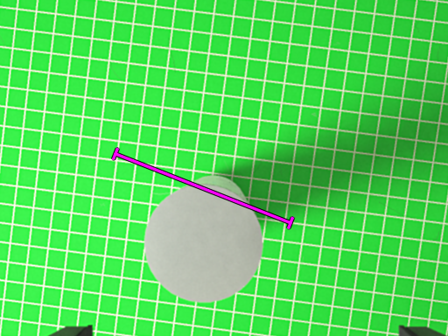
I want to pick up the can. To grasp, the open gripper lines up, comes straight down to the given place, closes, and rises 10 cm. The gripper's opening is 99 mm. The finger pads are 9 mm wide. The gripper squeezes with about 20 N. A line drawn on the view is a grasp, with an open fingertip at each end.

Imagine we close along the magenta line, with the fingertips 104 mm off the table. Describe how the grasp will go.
It slips out as the fingers close.
